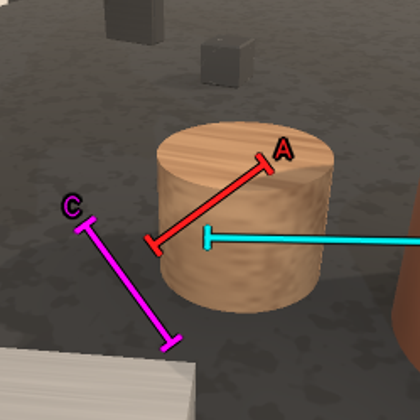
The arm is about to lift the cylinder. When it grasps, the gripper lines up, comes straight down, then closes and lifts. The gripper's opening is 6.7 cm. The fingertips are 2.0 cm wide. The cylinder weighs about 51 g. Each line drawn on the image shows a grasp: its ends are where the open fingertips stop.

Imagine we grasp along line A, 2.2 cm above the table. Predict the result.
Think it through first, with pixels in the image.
Open fingertips: (153, 245) and (264, 164)
Way in: clear.
The fingers overlap it by 1.8 cm from their tips.
Width at the pads: 5.1 cm
Once gripped, the pads press on it head-on.
Weight: about 51 g
Center of mass: (241, 211), 0.9 cm horizontally from the middle of where it's gripped
The pads can hold that.
Answer: It's held firmly, and lifts cleanly.
